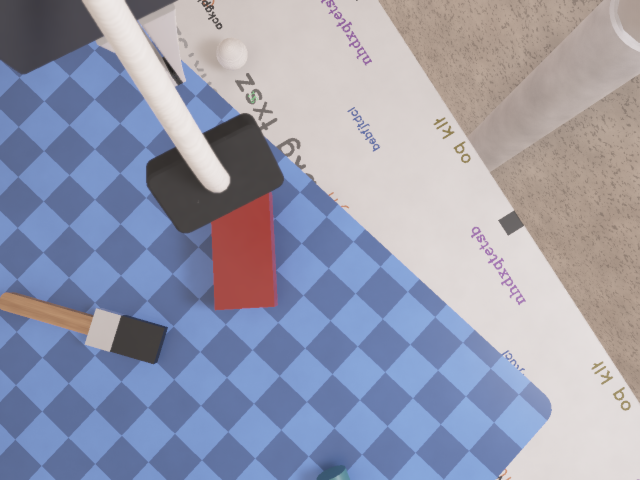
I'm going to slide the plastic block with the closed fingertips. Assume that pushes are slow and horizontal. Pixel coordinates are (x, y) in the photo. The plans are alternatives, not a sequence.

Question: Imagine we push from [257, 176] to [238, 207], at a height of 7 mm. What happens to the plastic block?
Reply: It slides, and turns counterclockwise by about 10° (seen from above).

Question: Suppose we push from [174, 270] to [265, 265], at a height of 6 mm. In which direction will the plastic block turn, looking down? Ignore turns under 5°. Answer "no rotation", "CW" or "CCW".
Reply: CCW

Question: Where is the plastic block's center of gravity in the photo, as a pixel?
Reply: [244, 249]
